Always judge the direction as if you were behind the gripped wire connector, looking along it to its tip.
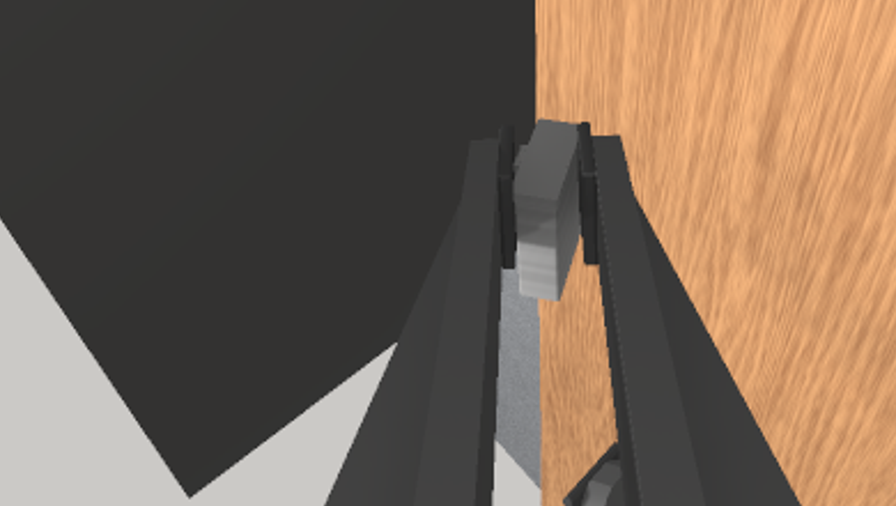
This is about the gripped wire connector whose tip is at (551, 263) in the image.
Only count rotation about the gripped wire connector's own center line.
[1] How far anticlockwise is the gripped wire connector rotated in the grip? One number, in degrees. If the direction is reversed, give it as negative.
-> -15.8
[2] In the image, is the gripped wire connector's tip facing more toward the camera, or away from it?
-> away
